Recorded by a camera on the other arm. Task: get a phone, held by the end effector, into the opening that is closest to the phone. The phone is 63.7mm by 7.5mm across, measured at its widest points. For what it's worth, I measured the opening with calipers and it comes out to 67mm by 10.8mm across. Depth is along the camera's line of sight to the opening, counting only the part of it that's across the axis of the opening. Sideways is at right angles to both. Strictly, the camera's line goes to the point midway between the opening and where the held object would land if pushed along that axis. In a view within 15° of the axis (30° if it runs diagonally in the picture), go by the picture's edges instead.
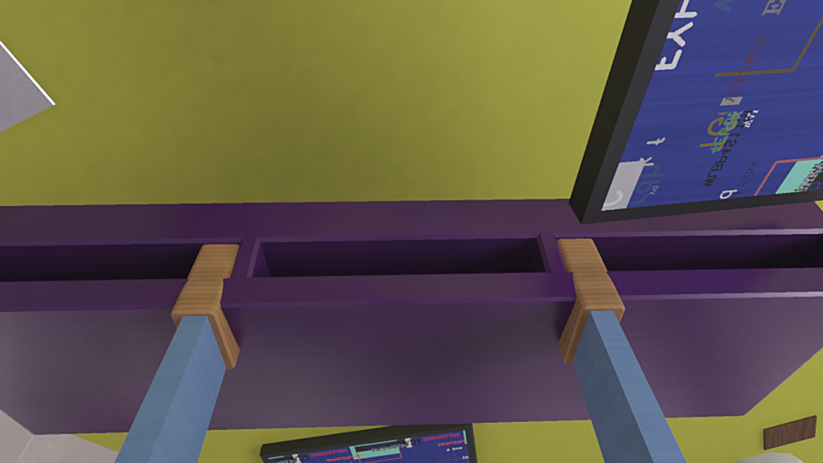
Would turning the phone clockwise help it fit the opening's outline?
Yes.
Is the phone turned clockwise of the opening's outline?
No.
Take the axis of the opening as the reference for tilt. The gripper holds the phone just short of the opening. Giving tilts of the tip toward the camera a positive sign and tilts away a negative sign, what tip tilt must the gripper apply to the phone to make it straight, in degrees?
-2°
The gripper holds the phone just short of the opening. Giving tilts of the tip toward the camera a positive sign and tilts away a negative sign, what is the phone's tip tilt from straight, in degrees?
+2°
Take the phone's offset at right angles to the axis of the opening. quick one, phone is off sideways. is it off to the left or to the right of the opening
to the left
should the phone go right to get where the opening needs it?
yes
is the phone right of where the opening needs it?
no
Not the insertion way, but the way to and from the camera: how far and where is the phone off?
6.0 mm too far from the camera
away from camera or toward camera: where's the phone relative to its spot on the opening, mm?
away from camera, 6.0 mm
